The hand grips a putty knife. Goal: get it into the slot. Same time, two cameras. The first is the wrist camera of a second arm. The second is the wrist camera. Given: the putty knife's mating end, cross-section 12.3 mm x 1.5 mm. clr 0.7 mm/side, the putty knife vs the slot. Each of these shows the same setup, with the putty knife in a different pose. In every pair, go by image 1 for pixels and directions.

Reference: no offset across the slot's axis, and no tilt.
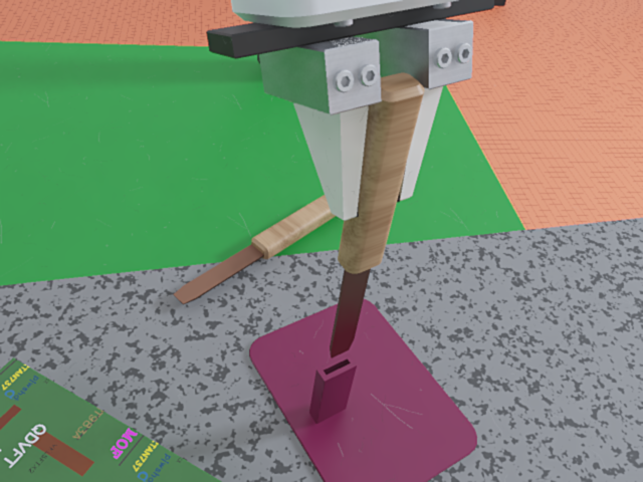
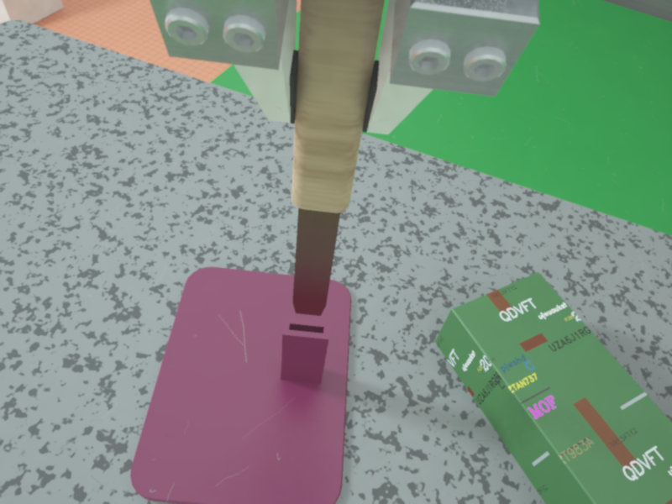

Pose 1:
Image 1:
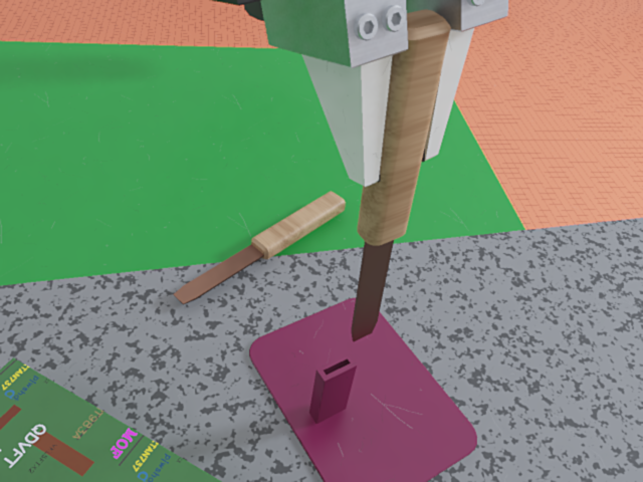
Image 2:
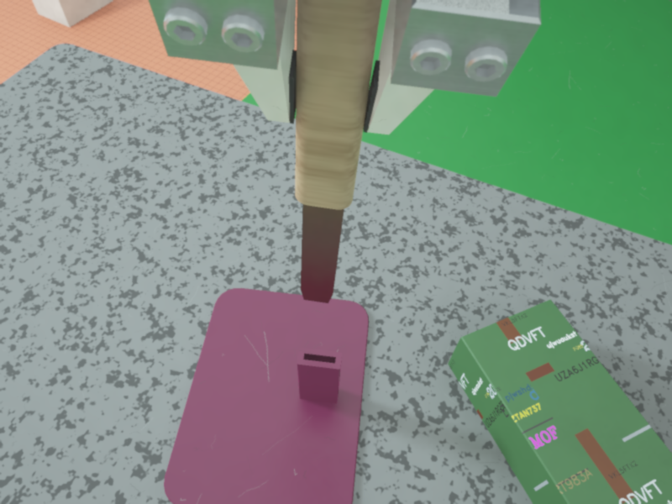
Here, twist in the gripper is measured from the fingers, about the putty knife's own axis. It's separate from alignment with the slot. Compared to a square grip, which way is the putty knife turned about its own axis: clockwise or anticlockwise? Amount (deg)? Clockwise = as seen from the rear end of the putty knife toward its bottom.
clockwise, 4°

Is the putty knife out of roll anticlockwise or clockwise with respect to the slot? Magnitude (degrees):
clockwise, 1°

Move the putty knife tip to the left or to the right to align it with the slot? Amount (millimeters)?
left, 8 mm
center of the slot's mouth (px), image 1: [336, 366]
